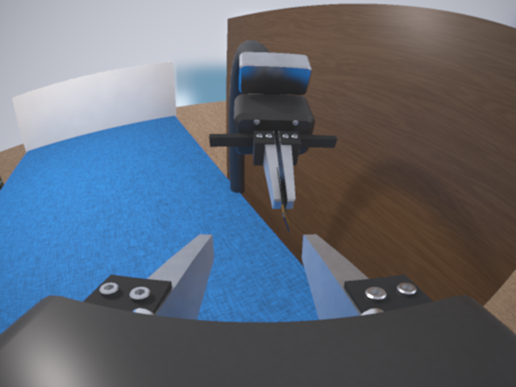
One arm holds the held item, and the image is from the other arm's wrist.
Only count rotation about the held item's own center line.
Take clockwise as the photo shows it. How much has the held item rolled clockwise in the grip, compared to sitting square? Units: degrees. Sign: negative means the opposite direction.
-18
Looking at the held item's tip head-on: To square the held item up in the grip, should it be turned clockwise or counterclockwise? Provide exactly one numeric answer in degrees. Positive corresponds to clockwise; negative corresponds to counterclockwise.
18
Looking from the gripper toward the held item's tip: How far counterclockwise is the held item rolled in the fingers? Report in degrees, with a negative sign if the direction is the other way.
-18
